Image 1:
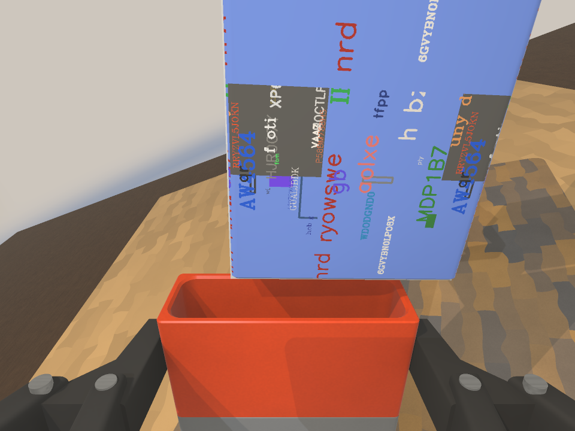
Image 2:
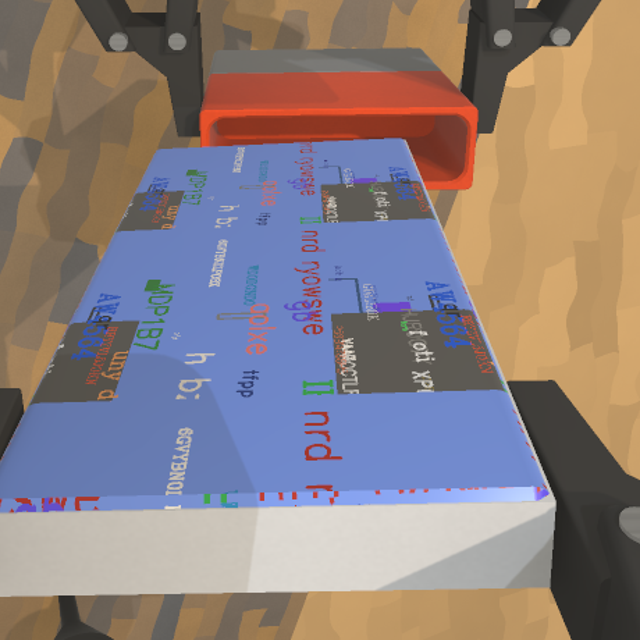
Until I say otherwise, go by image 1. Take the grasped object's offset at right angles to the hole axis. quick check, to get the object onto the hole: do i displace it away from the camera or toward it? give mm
toward the camera, 3 mm
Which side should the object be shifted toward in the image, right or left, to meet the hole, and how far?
Left, 16 mm
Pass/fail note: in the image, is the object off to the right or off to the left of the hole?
Off to the right
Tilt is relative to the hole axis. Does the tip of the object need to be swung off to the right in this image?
Yes.
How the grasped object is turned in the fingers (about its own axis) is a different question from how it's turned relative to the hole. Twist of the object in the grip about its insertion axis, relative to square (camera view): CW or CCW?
CCW
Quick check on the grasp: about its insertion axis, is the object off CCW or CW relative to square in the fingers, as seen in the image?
CCW
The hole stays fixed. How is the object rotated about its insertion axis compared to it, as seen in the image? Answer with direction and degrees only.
counterclockwise 3 degrees
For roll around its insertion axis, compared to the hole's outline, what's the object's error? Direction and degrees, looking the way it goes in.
Counterclockwise 3°
